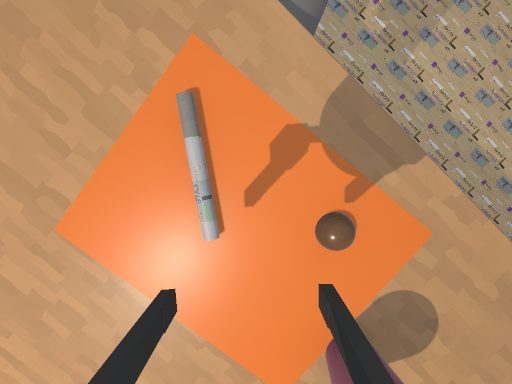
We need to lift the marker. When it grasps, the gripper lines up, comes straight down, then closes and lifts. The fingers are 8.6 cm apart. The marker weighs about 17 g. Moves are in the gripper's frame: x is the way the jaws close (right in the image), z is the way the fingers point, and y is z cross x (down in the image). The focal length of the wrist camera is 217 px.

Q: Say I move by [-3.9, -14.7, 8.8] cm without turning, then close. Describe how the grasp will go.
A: It's held firmly, and lifts cleanly.

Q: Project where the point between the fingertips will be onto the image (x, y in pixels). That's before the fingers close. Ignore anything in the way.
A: [202, 94]
